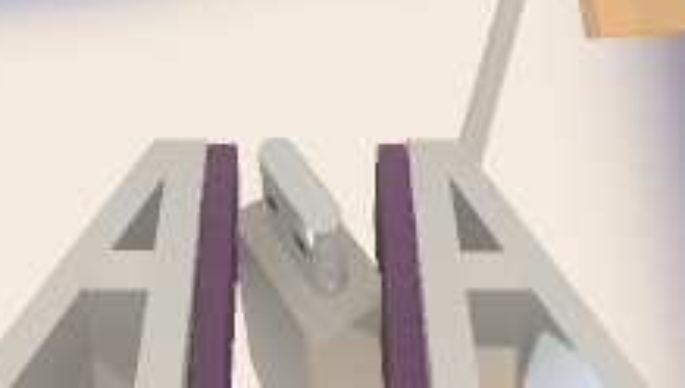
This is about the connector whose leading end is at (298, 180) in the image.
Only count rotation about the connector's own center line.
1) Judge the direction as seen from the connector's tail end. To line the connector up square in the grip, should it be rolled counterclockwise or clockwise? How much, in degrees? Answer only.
counterclockwise, 31°
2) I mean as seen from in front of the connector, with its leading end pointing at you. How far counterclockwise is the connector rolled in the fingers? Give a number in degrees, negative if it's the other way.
+31
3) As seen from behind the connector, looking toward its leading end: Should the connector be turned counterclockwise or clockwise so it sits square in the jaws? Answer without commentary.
counterclockwise
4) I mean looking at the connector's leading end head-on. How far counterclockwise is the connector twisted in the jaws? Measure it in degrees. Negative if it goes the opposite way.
+31
